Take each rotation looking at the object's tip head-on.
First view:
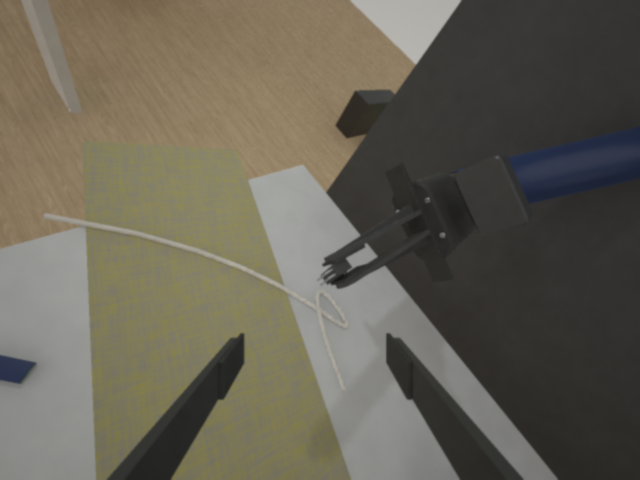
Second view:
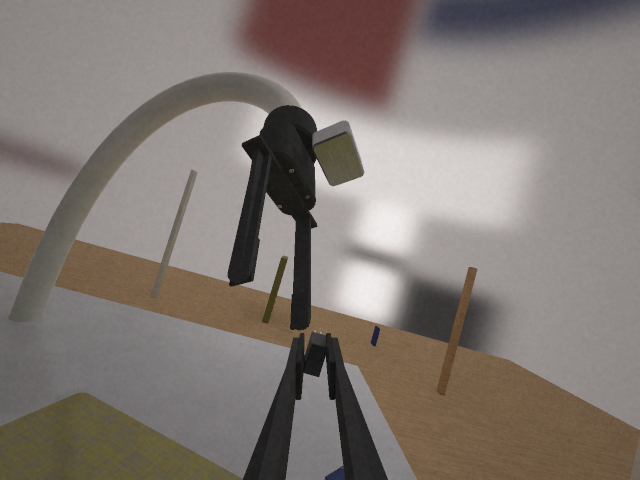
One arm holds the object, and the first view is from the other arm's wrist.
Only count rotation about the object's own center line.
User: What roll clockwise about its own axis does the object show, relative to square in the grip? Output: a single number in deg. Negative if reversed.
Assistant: -16
